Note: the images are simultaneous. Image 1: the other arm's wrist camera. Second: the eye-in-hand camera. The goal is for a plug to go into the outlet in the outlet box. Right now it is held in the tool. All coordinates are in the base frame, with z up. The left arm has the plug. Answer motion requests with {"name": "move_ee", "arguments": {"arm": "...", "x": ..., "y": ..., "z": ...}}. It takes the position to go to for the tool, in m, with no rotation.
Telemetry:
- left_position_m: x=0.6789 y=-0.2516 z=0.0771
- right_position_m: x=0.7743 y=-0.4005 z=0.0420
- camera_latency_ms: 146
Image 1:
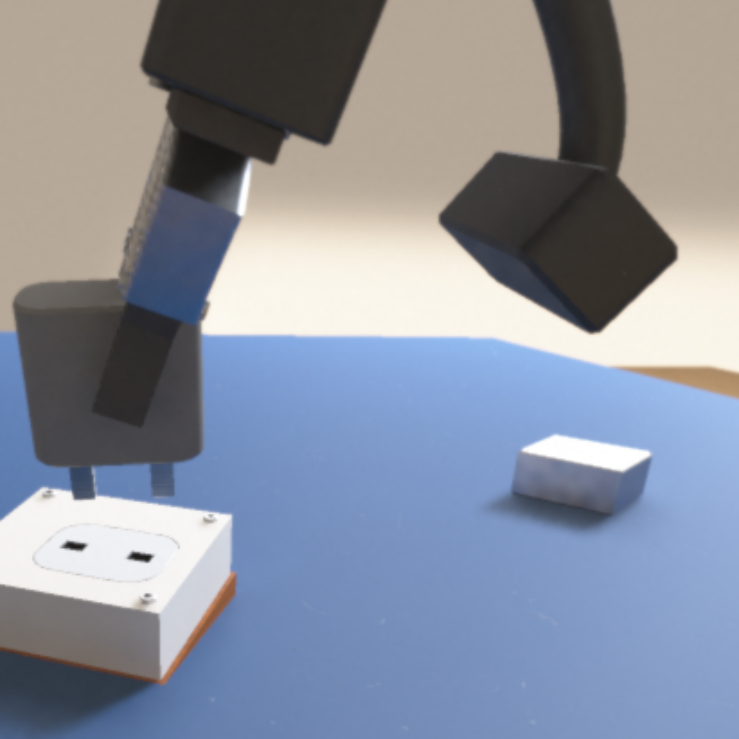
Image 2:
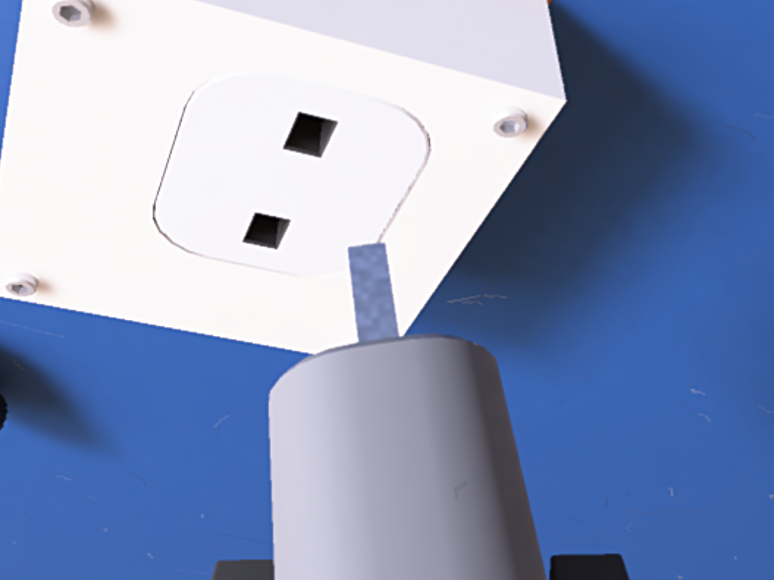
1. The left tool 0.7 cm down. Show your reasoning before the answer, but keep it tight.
Now at x=0.6789 y=-0.2516 z=0.0771
Move by x=0.0000 y=0.0000 z=-0.0070
x: 0.6789 + 0.0000 = 0.6789
y: -0.2516 + 0.0000 = -0.2516
z: 0.0771 - 0.0070 = 0.0701
Answer: {"name": "move_ee", "arguments": {"arm": "left", "x": 0.6789, "y": -0.2516, "z": 0.0701}}
